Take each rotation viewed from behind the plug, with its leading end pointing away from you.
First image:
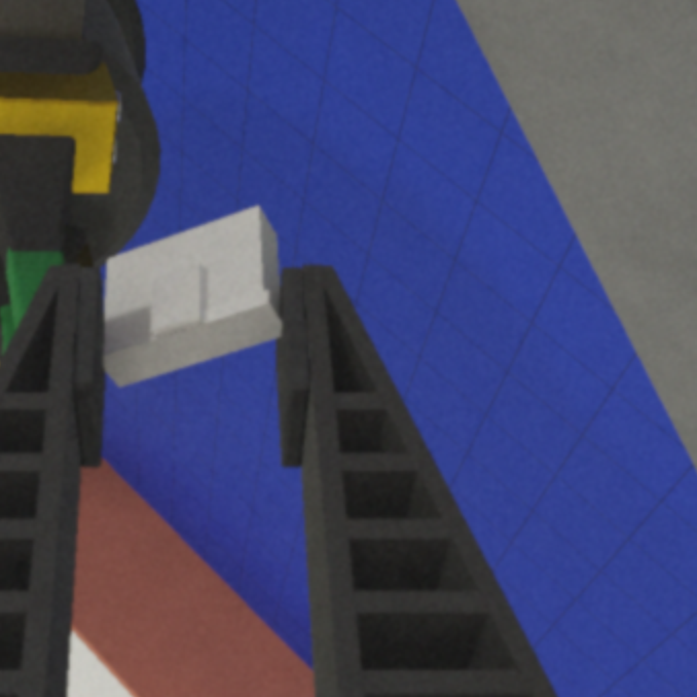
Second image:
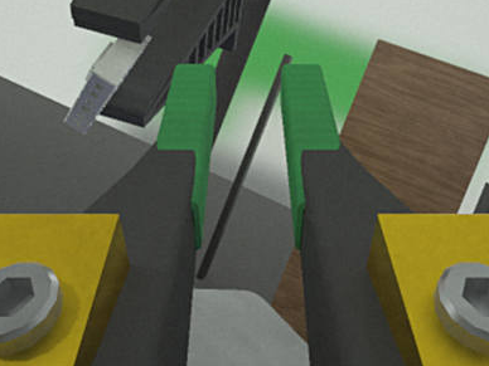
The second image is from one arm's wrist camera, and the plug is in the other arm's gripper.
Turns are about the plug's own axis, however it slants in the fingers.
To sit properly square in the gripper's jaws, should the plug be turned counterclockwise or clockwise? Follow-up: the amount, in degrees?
clockwise, 26°

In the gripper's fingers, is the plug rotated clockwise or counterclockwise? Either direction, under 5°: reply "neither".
counterclockwise

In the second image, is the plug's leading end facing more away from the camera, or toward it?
toward
